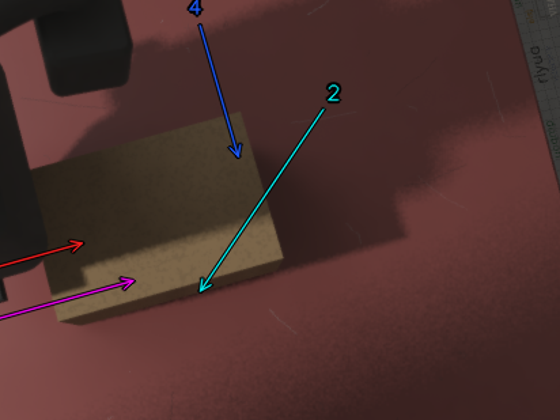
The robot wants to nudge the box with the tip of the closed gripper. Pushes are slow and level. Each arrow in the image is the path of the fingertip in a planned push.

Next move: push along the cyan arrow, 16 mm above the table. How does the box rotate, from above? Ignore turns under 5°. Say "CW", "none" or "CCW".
CW
